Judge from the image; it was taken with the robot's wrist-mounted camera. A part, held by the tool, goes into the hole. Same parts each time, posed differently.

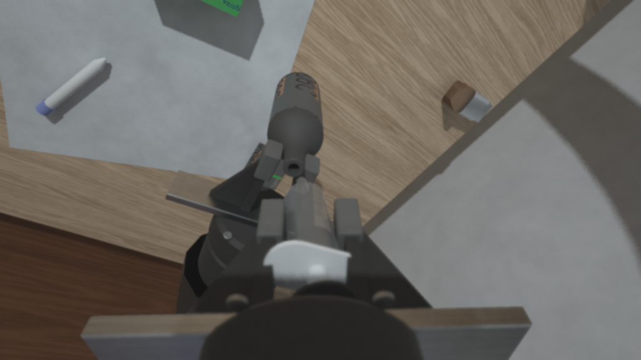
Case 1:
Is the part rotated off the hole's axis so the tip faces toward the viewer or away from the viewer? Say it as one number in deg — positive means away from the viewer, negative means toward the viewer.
3.7
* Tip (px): (301, 181)
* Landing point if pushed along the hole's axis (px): (301, 168)

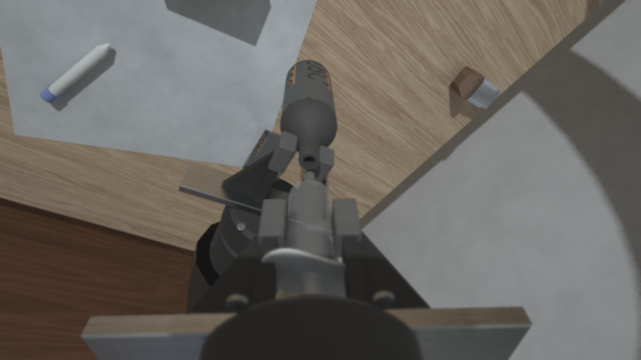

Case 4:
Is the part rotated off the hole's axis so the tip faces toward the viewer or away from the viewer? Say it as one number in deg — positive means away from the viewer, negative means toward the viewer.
0.0
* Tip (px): (309, 175)
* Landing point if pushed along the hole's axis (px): (309, 161)

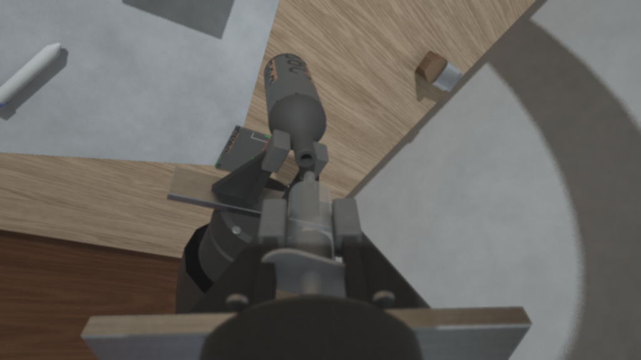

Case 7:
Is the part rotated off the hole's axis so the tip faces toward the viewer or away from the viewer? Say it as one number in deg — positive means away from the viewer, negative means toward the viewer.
3.2
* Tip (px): (309, 175)
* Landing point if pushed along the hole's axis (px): (306, 161)

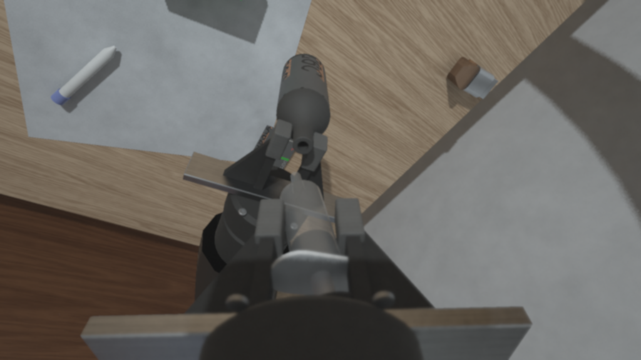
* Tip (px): (295, 175)
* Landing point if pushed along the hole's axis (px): (296, 146)

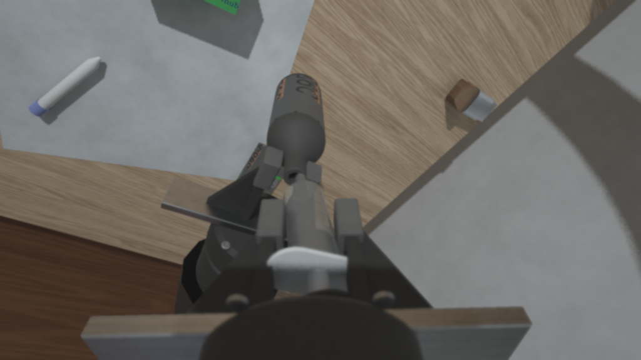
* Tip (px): (300, 177)
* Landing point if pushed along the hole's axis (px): (300, 175)

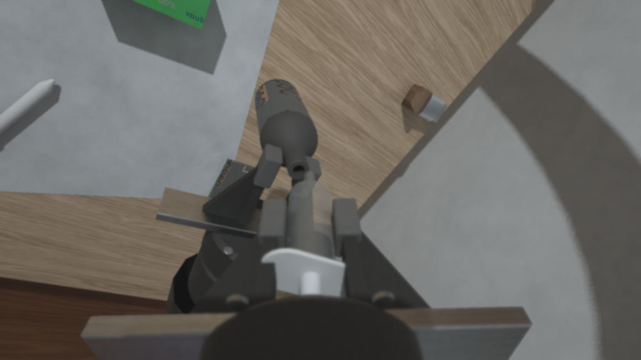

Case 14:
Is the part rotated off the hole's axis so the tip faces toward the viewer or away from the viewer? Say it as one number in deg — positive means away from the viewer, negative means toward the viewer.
-2.9
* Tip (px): (309, 175)
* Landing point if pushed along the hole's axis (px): (306, 168)

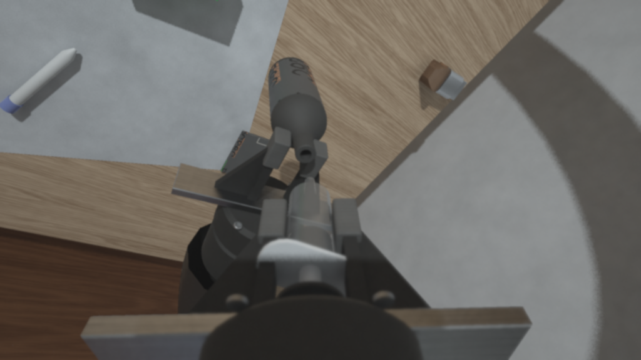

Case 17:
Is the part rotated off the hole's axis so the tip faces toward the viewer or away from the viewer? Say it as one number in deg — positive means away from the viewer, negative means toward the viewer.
7.0
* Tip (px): (309, 181)
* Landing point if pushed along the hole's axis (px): (305, 161)

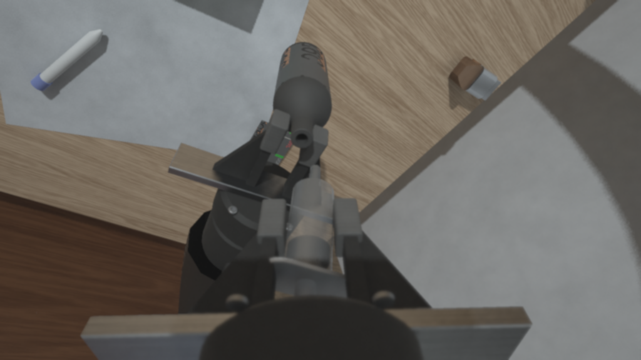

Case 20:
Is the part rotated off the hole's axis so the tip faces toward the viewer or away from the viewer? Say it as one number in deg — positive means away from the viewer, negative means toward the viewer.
-7.5
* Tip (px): (315, 168)
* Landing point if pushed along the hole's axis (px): (314, 153)
